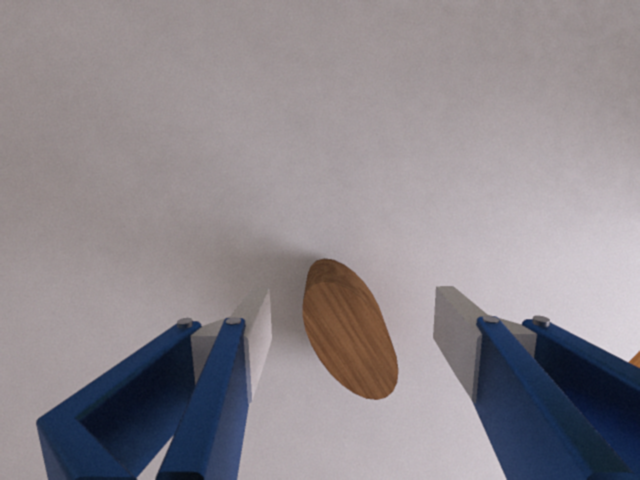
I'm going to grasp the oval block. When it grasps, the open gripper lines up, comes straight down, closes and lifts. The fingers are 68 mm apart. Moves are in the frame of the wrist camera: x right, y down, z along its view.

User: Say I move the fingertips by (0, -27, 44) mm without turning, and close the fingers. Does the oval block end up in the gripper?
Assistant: No

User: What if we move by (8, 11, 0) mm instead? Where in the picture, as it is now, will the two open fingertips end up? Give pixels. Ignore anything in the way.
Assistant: (291, 339) and (454, 338)

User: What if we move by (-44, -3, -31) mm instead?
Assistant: (125, 325) and (330, 324)

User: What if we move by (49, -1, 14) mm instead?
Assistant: (382, 304) and (533, 303)

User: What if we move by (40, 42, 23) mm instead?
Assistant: (360, 390) and (502, 390)

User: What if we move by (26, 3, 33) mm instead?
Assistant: (330, 307) and (465, 306)

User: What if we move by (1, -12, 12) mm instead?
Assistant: (276, 282) and (428, 281)

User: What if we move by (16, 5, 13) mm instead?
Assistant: (310, 318) and (461, 317)

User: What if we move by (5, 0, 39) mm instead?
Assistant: (291, 298) and (421, 298)
